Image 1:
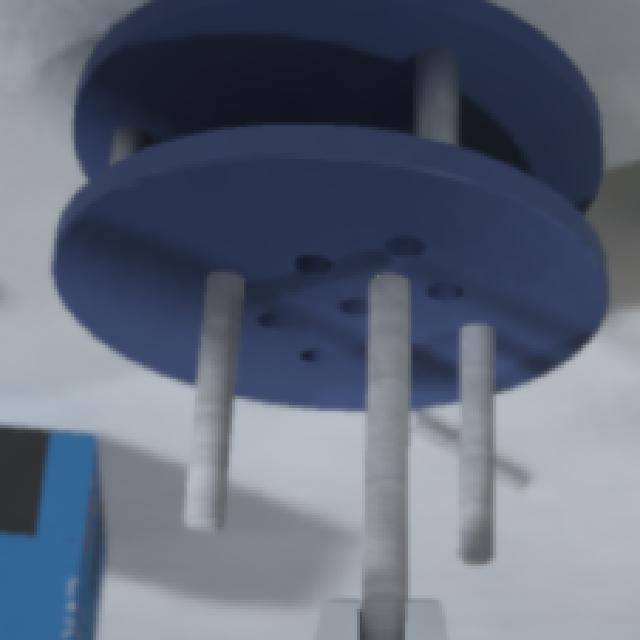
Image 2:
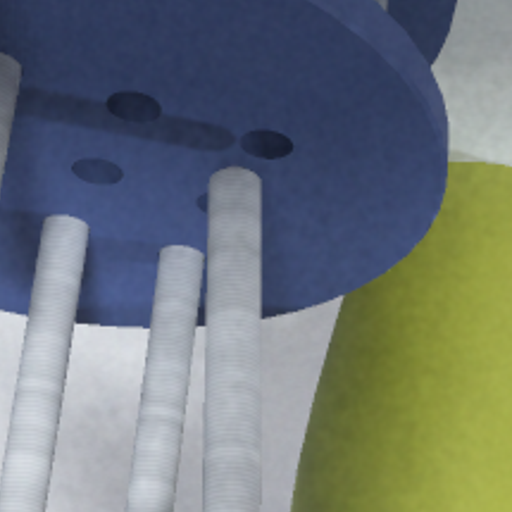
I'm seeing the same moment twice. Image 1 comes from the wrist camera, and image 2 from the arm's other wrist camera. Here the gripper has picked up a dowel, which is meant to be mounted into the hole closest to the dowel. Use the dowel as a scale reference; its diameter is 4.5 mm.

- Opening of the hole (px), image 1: (405, 246)
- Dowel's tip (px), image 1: (389, 279)
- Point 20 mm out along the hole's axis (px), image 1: (400, 408)
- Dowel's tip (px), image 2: (235, 176)
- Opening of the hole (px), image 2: (266, 144)
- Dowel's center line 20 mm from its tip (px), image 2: (232, 383)
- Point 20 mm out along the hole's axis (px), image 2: (243, 353)
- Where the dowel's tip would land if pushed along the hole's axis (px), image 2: (239, 142)
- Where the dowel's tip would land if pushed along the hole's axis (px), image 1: (390, 253)
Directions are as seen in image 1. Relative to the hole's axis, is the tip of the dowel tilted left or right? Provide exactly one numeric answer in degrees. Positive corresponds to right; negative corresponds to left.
-1
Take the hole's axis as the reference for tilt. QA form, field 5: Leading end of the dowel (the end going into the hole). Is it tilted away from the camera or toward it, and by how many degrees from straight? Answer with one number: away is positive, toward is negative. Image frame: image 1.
6°
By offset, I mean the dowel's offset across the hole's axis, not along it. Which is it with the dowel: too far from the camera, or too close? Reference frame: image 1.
Too far from the camera, 1.6 mm.
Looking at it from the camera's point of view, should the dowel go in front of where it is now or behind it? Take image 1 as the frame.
front
